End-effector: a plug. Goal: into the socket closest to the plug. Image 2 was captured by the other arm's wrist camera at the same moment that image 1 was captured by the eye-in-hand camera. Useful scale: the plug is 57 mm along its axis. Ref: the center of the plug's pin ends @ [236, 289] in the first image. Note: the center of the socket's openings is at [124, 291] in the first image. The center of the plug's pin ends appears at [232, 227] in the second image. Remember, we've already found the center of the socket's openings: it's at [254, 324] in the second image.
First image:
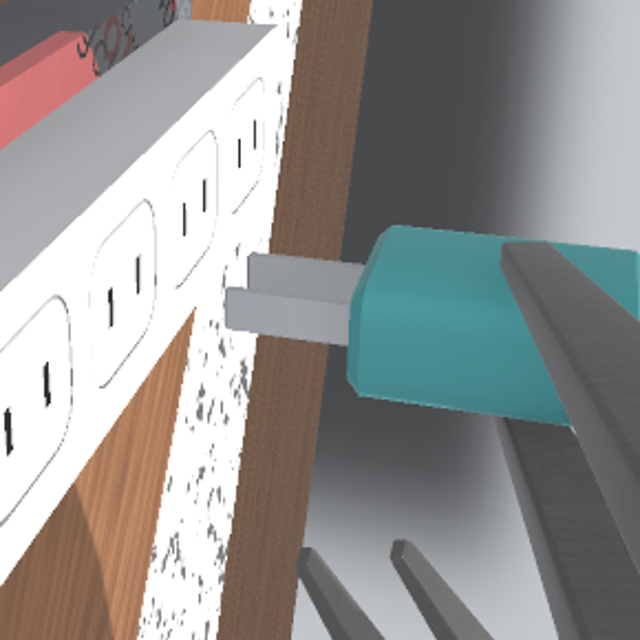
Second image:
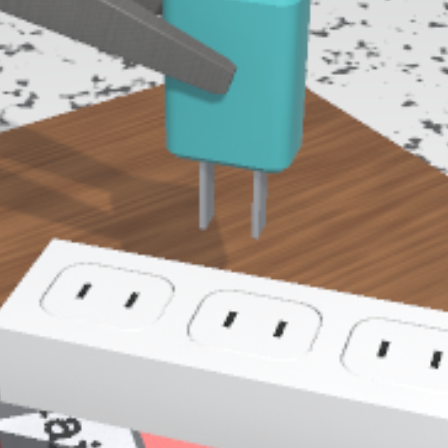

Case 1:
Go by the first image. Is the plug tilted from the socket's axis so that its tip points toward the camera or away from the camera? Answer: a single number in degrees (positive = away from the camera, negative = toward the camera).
0

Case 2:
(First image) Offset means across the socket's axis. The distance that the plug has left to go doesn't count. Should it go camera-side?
No.

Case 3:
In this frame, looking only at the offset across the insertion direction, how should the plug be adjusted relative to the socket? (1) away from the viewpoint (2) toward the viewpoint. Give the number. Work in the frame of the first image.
1
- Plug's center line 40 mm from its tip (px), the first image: [516, 324]
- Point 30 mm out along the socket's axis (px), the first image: [308, 314]
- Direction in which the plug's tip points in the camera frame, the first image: [-0.95, -0.11, 0.30]
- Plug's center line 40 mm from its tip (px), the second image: [235, 56]
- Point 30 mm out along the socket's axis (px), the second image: [259, 212]
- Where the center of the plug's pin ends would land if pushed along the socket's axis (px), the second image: [231, 302]
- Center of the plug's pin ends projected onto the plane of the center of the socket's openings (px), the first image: [105, 272]

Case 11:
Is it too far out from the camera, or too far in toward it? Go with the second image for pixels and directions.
Too far out from the camera, 8.7 mm.
